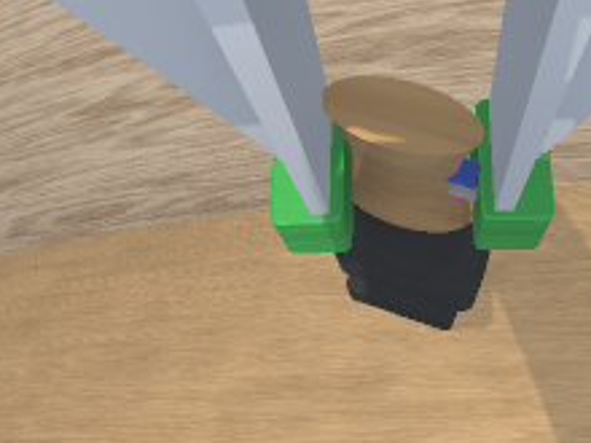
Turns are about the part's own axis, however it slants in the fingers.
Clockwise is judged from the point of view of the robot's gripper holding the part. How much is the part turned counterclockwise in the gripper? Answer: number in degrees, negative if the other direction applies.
-20
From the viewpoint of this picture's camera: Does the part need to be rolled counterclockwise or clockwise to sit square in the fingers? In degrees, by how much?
counterclockwise, 20°
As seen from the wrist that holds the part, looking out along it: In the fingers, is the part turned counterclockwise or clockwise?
clockwise
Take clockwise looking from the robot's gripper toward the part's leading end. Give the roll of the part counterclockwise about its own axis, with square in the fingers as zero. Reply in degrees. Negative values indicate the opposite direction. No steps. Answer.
-20
